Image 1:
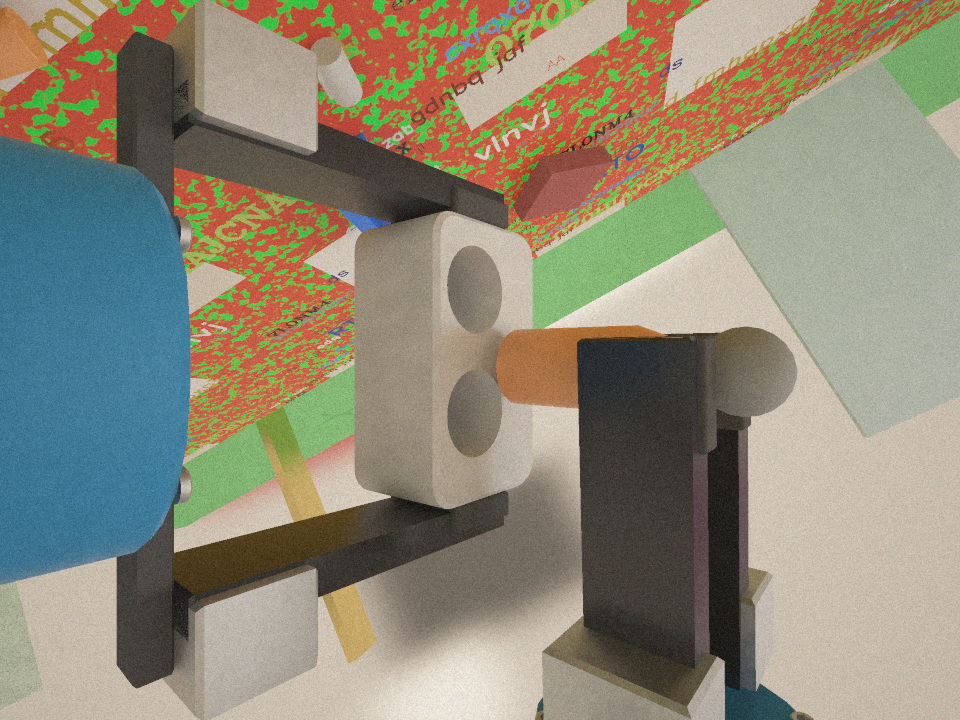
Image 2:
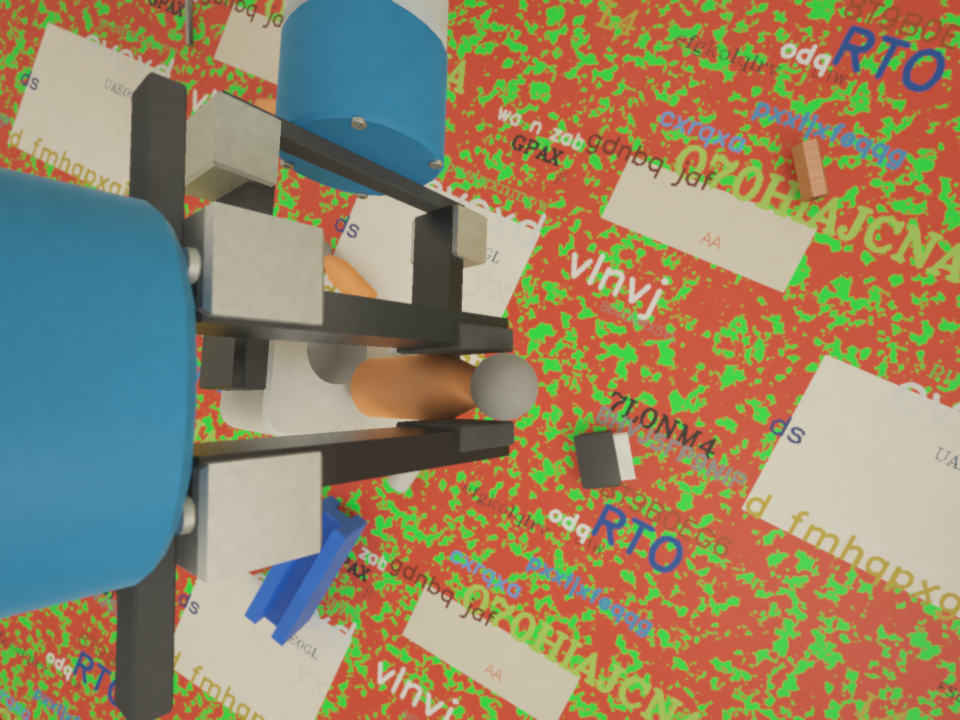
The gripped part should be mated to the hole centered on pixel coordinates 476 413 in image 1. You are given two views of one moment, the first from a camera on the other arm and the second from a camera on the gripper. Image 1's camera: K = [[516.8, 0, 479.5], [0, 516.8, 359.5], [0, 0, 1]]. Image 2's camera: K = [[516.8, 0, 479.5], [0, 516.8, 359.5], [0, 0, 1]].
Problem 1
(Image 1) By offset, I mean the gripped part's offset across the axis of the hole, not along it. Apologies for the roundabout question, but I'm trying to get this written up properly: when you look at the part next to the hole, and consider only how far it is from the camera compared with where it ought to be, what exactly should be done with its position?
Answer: Move it closer to the camera
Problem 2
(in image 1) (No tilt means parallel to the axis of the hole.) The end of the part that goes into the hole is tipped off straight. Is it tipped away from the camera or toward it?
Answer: away
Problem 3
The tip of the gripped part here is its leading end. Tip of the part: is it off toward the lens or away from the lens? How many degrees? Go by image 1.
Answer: Away from the lens, 2°
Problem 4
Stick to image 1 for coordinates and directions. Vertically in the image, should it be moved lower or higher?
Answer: Lower
